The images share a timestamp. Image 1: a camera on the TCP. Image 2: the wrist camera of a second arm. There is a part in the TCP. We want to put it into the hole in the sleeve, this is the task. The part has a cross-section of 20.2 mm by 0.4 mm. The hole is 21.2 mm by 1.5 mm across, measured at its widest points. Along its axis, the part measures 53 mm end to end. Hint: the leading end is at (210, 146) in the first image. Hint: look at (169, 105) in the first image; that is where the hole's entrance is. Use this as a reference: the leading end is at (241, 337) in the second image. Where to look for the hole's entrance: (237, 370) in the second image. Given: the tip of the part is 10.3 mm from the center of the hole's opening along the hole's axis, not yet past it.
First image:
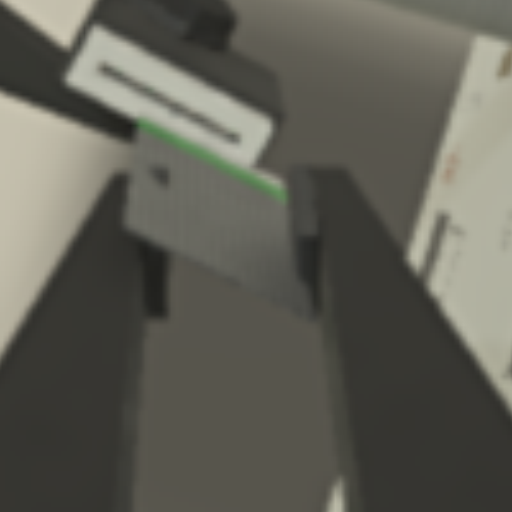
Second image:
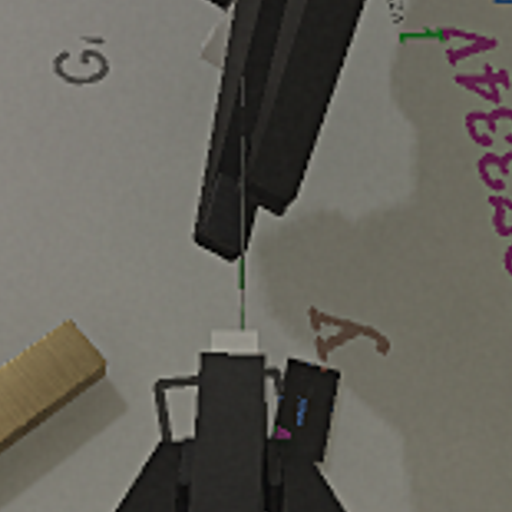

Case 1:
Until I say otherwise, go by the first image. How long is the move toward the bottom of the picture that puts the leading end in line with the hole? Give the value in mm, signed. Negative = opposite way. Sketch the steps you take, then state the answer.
Leading end at (210, 146), hole at (169, 105)
Gap along the axis ≈ 10.3 mm
Pushed straight in, it lands at (210, 127)
Its miss has a component of 21.9 px toward the bottom of the picture
Scale that way ≈ 7.29 px/mm
Offset = 21.9 / 7.29 = 3.0 mm
=> -3.0

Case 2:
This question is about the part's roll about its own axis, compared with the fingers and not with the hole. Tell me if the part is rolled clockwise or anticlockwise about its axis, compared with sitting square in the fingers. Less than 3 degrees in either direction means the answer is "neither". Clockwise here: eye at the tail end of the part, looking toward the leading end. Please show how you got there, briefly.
Across its leading end, its midline runs from (143, 112) to (277, 181)
Square in the fingers, that would run from (134, 149) to (286, 144)
So it's rolled about 30° clockwise
=> Clockwise
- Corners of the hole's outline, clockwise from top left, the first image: (101, 62), (242, 138), (236, 147), (96, 72)
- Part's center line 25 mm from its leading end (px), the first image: (214, 197)
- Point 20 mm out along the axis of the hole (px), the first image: (165, 143)
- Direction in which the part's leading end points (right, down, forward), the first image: [-0.04, -0.24, 0.97]
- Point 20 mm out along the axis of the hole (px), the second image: (243, 273)
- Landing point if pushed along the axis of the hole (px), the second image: (238, 387)
